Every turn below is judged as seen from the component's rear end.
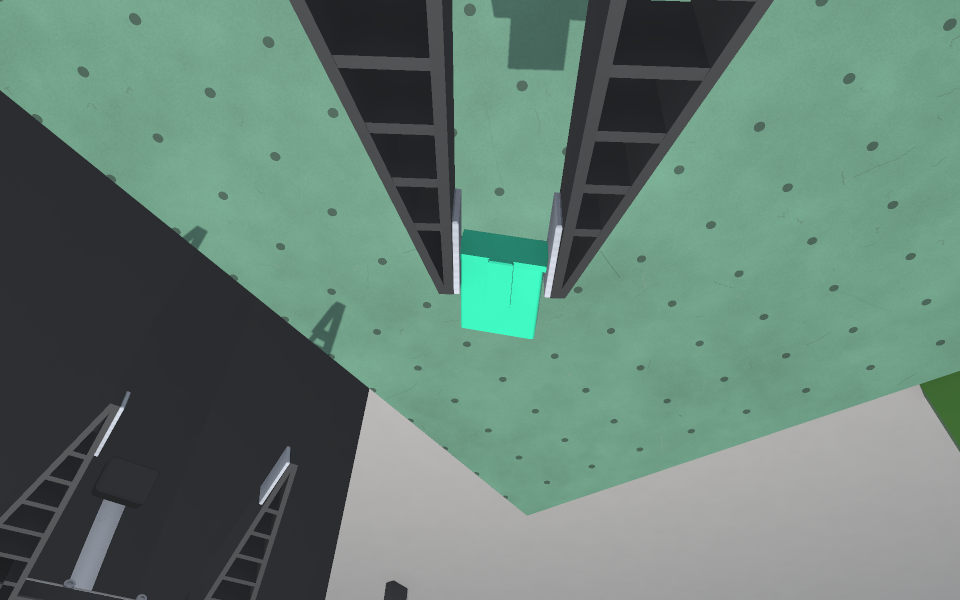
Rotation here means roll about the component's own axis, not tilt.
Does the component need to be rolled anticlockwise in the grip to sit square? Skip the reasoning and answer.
yes

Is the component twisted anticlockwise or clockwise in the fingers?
clockwise
